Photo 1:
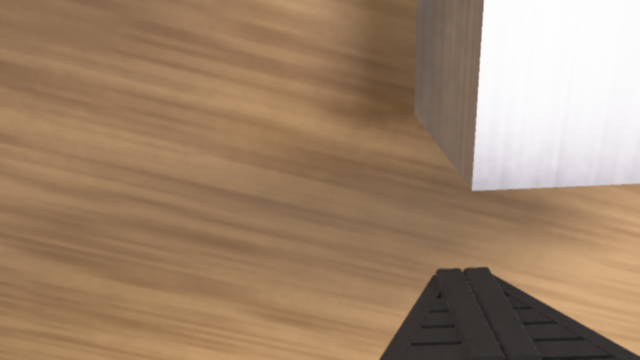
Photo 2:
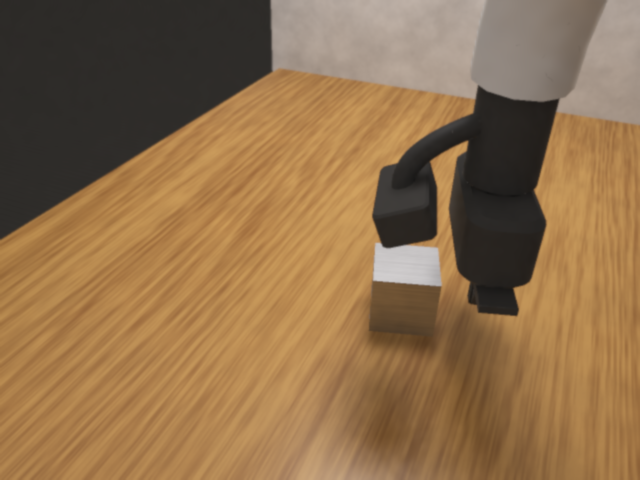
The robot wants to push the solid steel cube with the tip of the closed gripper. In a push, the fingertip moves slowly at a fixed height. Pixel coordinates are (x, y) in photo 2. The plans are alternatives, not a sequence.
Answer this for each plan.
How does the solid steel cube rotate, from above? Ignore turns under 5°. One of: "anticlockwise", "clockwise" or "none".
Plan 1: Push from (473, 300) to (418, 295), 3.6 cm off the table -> clockwise
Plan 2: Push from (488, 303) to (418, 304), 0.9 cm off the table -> none
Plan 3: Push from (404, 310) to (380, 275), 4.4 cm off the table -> clockwise
